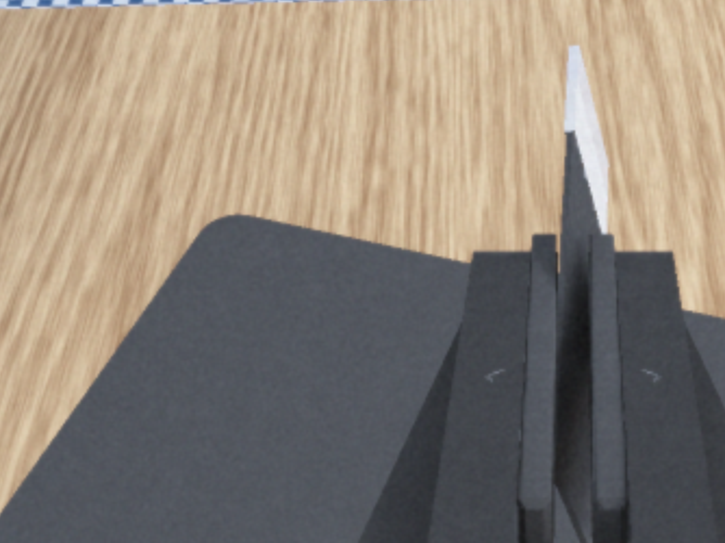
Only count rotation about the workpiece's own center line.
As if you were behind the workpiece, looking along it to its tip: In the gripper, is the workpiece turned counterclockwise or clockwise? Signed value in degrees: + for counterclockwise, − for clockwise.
11
